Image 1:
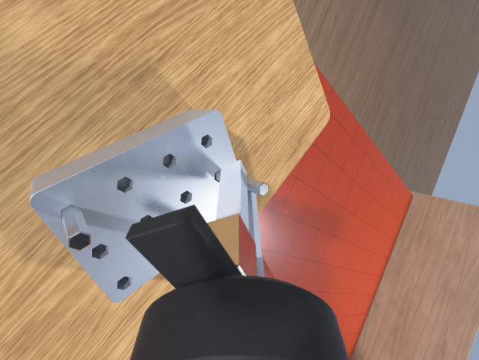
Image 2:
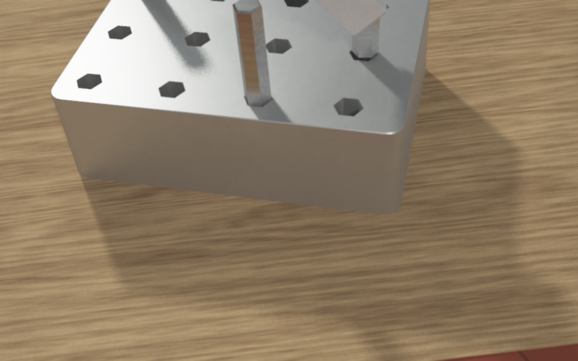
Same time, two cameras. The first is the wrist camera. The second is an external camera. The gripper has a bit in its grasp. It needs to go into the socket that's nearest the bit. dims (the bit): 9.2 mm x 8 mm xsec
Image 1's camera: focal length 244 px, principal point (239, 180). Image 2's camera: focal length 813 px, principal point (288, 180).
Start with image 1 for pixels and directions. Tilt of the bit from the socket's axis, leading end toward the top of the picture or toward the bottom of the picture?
Down

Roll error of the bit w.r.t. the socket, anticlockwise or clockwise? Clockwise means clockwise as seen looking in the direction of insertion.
Anticlockwise

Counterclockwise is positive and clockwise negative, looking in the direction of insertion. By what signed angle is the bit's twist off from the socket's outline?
+8.8°

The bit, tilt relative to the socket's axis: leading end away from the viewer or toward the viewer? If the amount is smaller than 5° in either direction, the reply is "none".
none

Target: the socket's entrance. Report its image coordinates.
(219, 176)

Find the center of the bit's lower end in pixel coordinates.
(220, 175)

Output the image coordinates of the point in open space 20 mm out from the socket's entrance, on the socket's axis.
(235, 182)

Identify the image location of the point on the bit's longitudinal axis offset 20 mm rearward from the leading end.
(236, 180)

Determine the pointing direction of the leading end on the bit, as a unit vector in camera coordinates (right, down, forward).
[-0.62, -0.19, 0.76]

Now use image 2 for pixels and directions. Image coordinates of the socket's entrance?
(363, 53)

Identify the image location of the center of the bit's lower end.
(365, 52)

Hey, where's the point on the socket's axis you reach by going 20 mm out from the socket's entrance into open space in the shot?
(363, 4)

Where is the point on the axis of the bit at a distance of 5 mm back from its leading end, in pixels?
(365, 40)

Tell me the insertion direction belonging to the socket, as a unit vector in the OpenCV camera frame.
[0.07, 0.70, 0.71]

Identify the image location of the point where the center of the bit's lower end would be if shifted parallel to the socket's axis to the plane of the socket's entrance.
(365, 52)

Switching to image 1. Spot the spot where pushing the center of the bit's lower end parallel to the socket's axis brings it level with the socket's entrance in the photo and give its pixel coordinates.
(220, 175)
